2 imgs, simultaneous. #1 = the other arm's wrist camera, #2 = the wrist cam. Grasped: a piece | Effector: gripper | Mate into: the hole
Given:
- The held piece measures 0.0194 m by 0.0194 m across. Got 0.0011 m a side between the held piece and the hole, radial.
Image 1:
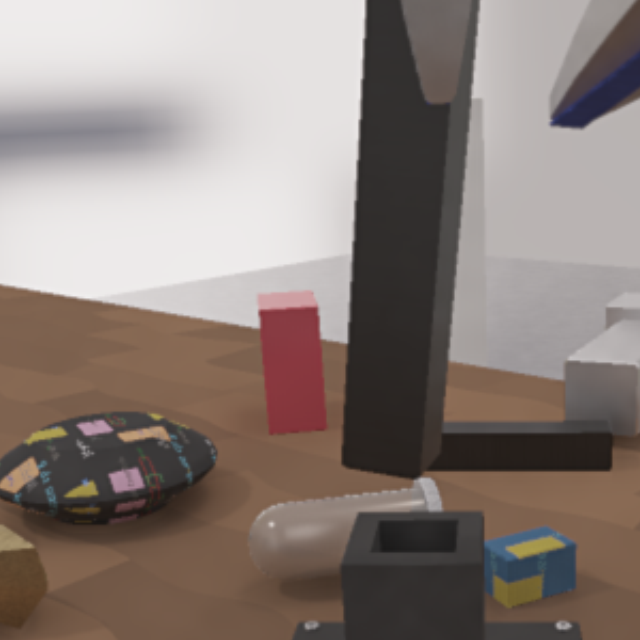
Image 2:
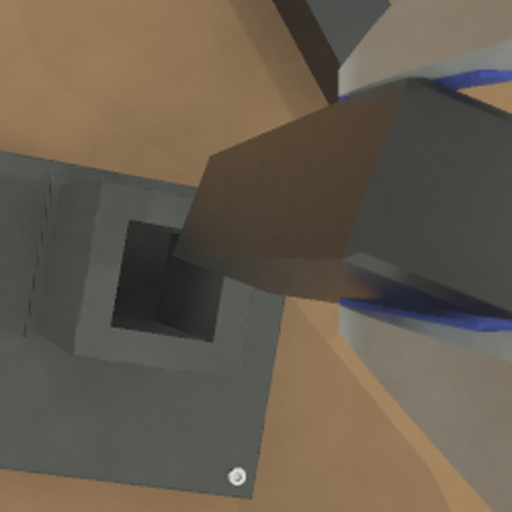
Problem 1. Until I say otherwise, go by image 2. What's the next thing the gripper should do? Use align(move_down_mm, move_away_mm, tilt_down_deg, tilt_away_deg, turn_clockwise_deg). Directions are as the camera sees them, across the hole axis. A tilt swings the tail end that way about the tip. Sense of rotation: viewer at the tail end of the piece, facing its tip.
align(12.6, -4.5, 1, 7, -11)
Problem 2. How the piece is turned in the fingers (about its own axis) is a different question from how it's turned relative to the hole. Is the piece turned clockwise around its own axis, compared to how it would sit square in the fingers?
Yes
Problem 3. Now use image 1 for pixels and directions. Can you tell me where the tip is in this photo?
(391, 462)
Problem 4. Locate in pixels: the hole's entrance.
(415, 535)
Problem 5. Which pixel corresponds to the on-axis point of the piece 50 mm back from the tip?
(406, 256)
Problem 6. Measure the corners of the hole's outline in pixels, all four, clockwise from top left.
(379, 520), (458, 519), (455, 552), (370, 552)
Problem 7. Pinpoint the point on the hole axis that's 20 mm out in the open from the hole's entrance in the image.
(412, 463)
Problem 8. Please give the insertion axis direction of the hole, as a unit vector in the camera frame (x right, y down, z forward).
[0.04, 0.94, 0.33]
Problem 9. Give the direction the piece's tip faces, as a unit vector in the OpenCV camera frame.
[-0.07, 0.93, 0.35]
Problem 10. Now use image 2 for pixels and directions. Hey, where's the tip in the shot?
(238, 225)
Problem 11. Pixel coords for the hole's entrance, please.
(171, 281)
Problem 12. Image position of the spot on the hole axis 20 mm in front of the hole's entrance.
(199, 288)
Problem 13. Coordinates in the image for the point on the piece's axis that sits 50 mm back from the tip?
(310, 217)
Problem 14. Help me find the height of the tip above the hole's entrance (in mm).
24.6 mm
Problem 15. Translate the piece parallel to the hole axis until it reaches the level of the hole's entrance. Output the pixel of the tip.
(200, 223)
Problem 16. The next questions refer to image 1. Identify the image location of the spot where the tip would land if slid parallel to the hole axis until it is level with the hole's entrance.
(396, 555)
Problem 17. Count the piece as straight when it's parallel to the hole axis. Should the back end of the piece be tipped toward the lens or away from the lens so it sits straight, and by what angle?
Away from the lens, 2°
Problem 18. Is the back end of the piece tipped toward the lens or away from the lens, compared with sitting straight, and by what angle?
Toward the lens, 2°
